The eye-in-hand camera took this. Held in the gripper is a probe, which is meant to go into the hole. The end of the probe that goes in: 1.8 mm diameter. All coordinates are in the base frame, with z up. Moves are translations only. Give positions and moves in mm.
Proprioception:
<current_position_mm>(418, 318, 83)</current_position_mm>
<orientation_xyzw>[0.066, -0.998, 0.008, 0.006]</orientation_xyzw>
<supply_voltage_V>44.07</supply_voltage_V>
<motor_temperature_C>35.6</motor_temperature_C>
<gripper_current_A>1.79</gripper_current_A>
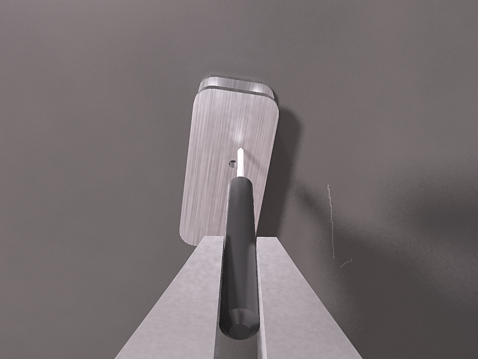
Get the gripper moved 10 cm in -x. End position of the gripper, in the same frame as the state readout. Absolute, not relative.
(318, 318, 83)
